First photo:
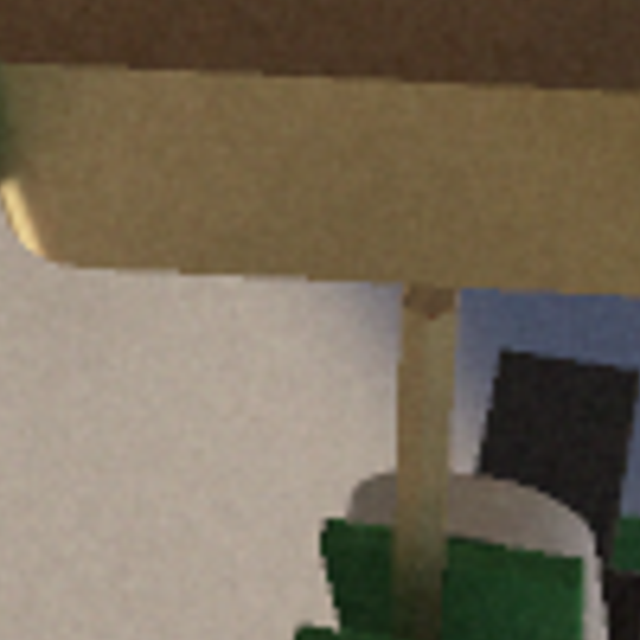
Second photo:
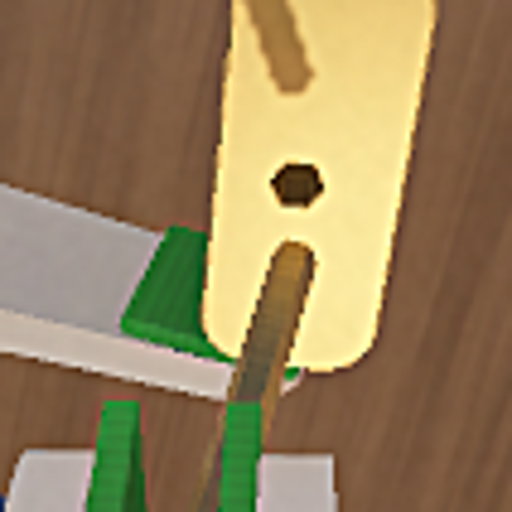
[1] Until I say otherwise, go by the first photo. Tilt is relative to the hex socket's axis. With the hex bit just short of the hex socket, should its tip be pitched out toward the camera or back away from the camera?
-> Out toward the camera
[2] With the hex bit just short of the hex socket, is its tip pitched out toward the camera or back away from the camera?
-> Back away from the camera
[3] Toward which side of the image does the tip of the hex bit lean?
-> Right
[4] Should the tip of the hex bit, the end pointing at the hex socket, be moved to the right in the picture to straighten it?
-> No
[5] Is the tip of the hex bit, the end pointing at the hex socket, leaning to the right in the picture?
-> Yes
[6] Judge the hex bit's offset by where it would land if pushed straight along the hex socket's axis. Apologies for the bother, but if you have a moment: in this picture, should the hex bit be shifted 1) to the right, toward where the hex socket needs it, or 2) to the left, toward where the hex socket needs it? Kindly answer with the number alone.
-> 2
